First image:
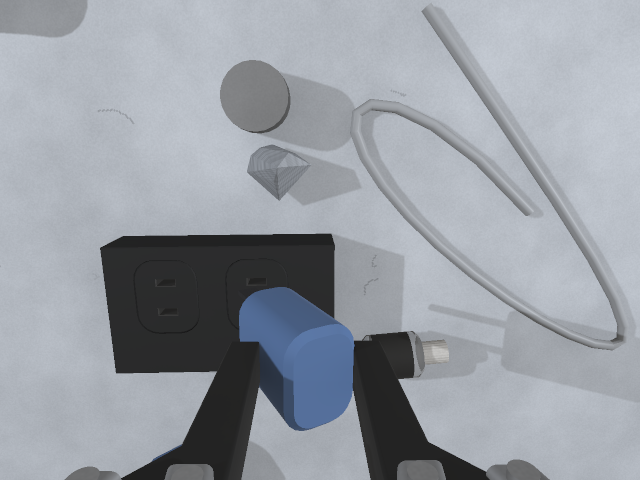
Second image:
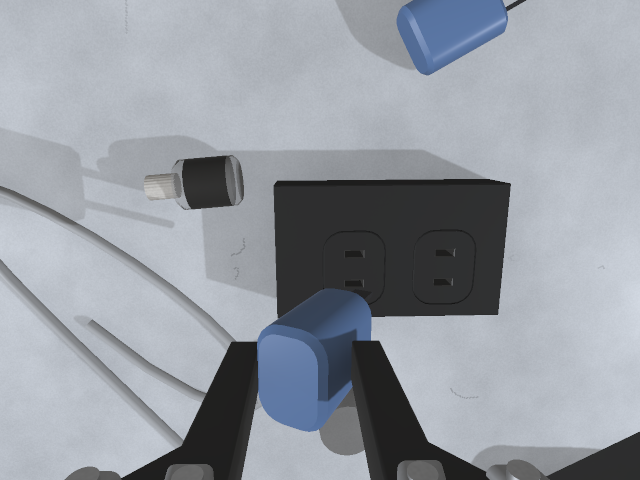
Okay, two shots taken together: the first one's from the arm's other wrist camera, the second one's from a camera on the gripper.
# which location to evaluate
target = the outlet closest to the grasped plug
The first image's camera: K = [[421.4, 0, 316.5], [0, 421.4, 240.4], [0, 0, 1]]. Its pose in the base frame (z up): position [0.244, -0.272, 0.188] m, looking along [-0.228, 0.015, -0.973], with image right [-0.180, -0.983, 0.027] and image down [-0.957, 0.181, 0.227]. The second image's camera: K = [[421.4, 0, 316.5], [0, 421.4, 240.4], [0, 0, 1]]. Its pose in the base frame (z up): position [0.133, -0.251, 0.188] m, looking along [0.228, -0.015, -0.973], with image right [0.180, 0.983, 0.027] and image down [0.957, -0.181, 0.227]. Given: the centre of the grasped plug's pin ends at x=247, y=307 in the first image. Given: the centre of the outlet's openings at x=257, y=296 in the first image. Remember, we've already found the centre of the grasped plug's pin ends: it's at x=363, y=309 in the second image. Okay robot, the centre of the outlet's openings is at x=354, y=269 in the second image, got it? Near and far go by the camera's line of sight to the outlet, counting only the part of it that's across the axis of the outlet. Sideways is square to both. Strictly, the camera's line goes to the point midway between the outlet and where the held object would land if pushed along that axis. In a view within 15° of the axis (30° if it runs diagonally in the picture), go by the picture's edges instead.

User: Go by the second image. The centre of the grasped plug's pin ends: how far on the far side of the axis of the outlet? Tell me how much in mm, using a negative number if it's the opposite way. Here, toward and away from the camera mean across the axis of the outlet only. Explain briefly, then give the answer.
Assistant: The second image: tip at x=363, y=309, outlet at x=354, y=269
The first image: tip at x=247, y=307, outlet at x=257, y=296
Let g be the gap along the axis, d the offset away from the second image's camera, and s the offset to the right in the second image
s ≈ -2.0 mm
In the second image it looks 14.3 mm out along the axis: 0.31 g + 0.95 d + 0.02 s = 14.3
In the first image it looks 4.8 mm out along the axis: 0.37 g - 0.73 d + 0.58 s = 4.8
Solving: g = 27.9 mm, d = 6.0 mm
So: 6.0
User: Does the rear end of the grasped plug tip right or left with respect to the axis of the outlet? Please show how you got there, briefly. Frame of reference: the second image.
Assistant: Tip at x=363, y=309
50 mm back along its center line: x=292, y=377
If it were straight, that would be at x=392, y=391
The difference has a component of 90.5 px left
At about 4.13 px/mm, that's 90.5 / 4.13 = 21.9 mm
Its rear end leans asin(21.9 / 50) = 26° that way, so its tip points right
So: Left
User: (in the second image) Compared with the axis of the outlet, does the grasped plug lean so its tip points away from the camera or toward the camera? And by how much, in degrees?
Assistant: 11° away
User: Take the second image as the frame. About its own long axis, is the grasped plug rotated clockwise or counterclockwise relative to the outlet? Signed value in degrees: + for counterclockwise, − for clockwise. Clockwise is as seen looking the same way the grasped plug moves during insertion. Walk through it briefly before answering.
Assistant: Across its tip, its midline runs from x=355, y=307 to x=372, y=311
Matched to the outlet, that would run from x=355, y=308 to x=372, y=310
So it's rolled about 1° clockwise
So: -1
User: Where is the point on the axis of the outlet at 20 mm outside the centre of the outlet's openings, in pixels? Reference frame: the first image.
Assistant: x=251, y=315
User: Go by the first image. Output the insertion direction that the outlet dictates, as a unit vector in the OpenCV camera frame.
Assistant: [-0.03, -0.23, 0.97]
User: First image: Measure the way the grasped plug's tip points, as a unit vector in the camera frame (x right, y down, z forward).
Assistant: [-0.49, -0.21, 0.84]
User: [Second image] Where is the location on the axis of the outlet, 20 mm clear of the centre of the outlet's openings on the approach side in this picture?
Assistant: x=360, y=285
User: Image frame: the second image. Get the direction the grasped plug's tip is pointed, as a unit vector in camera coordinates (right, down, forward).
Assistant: [0.45, -0.19, 0.87]
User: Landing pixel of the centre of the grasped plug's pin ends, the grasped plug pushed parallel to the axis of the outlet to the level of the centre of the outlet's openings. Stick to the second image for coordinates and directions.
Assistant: x=354, y=283
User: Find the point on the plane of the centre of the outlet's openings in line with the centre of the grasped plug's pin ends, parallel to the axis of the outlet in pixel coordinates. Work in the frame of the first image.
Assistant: x=256, y=281
